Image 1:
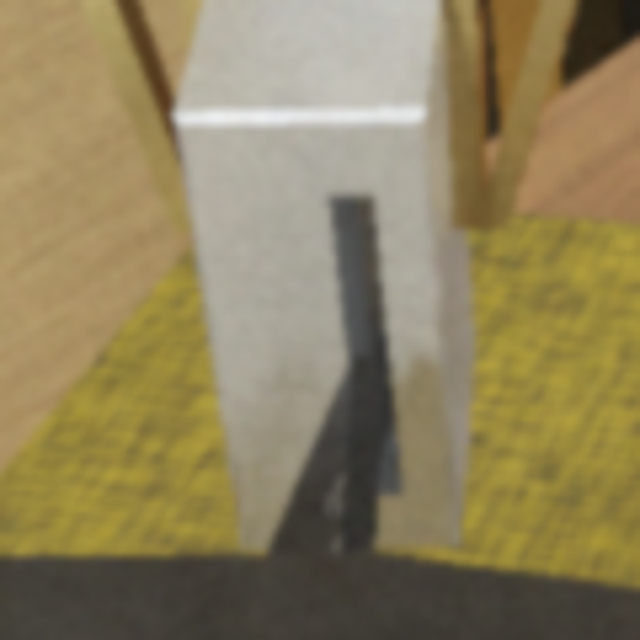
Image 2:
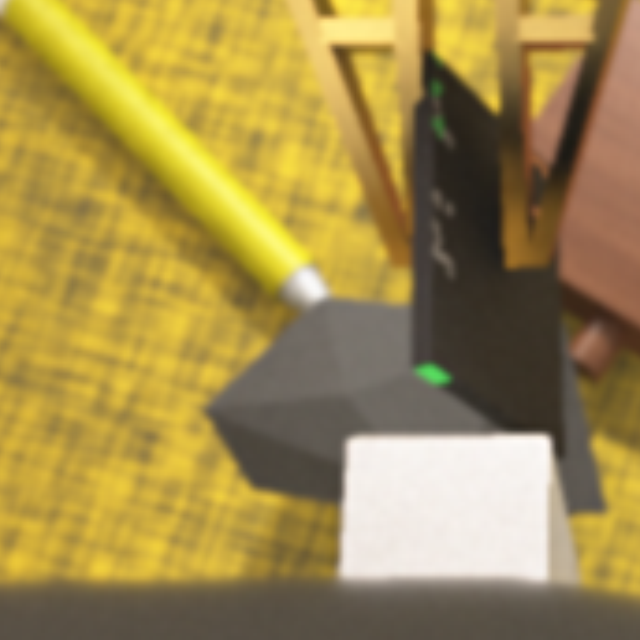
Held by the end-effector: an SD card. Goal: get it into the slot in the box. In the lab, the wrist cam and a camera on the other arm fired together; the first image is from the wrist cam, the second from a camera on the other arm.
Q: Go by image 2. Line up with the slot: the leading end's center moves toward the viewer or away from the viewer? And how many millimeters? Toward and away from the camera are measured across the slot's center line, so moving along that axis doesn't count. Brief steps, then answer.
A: Image 2: leading end at (493, 416), slot at (447, 512)
Image 1: leading end at (307, 494), slot at (367, 353)
Let g be the gap along the axis, d the offset away from image 2's camera, and s the offset to the right in image 2
s ≈ 3.7 mm
In image 2 it looks 8.9 mm out along the axis: 0.95 g - 0.33 d = 8.9
In image 1 it looks 9.4 mm out along the axis: 0.61 g + 0.75 d + 0.25 s = 9.4
Solving: g = 10.4 mm, d = 2.9 mm
So: Toward, 2.9 mm

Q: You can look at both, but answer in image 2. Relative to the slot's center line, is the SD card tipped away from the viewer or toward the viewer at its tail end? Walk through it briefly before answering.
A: Leading end at (493, 416)
30 mm back along its center line: (490, 133)
If it were straight, that would be at (501, 128)
The difference has a component of 5.9 px away from the viewer
At about 5.54 px/mm, that's 5.9 / 5.54 = 1.1 mm
Its tail end leans asin(1.1 / 30) = 2° that way, so its leading end points toward the viewer
So: Away

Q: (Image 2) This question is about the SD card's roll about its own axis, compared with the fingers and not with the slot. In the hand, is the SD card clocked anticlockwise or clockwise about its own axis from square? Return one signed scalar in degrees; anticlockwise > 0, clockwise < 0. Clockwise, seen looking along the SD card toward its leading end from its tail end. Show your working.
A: Across its leading end, its midline runs from (483, 419) to (503, 414)
Square in the fingers, that would run from (481, 417) to (504, 416)
So it's rolled about 24° clockwise
So: -24

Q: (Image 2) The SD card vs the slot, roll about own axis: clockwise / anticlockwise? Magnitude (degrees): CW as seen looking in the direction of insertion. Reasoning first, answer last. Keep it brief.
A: Across its leading end, its midline runs from (483, 419) to (503, 414)
Matched to the slot, that would run from (481, 417) to (504, 416)
So it's rolled about 24° clockwise
So: Clockwise, 24 degrees

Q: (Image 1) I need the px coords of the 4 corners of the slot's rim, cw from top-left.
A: (327, 194), (374, 194), (404, 496), (361, 497)

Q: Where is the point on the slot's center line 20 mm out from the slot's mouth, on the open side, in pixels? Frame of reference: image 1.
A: (341, 556)

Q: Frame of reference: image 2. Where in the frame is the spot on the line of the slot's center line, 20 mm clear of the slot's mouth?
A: (455, 304)

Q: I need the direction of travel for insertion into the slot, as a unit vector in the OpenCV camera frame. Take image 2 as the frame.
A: [0.01, 0.95, -0.33]

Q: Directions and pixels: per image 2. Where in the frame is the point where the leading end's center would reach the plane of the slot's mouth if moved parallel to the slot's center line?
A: (490, 524)

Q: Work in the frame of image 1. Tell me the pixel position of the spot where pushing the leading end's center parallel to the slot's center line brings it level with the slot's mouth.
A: (322, 394)

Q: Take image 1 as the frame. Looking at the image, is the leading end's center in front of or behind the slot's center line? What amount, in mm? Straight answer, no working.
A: Behind, 3.9 mm

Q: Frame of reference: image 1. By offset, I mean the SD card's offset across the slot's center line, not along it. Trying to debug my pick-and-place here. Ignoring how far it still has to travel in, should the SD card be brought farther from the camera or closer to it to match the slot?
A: Closer
